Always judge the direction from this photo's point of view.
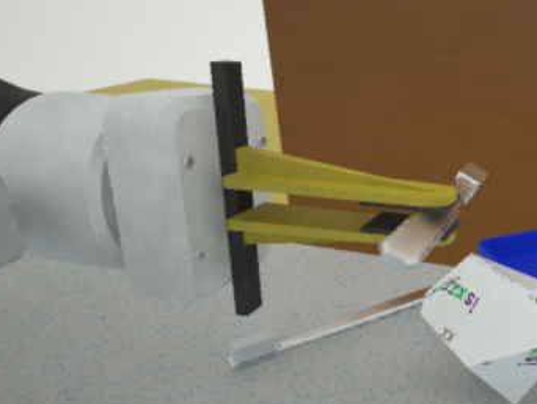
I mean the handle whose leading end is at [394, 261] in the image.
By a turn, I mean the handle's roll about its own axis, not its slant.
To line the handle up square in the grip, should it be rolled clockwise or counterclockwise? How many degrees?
25.9° counterclockwise
